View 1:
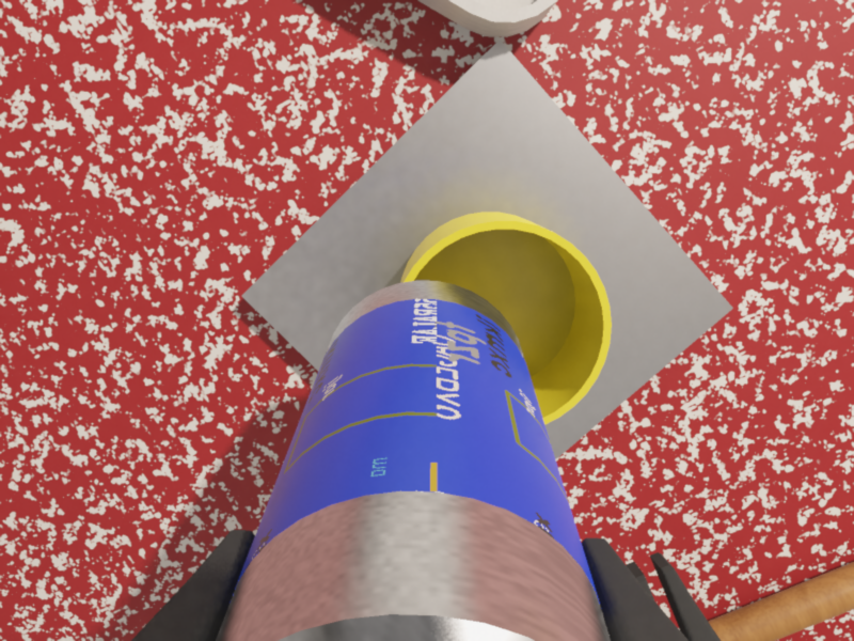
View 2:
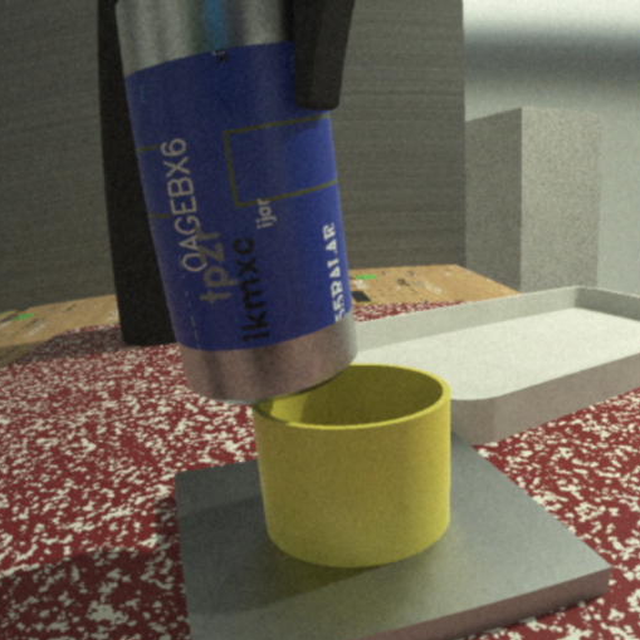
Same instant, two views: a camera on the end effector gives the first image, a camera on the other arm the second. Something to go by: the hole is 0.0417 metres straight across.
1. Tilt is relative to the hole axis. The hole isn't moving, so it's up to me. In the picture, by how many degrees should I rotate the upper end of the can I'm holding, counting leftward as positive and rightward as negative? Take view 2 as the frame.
-5°
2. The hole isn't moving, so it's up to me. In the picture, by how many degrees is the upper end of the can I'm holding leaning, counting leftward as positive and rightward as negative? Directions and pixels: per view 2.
5°
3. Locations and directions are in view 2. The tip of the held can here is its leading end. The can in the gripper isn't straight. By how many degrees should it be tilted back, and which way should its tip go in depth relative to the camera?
7°, tip toward the camera
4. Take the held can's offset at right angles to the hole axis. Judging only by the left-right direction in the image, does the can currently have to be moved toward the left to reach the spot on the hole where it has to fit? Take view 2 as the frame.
No
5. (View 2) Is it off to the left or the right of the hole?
left
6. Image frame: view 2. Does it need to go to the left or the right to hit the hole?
right
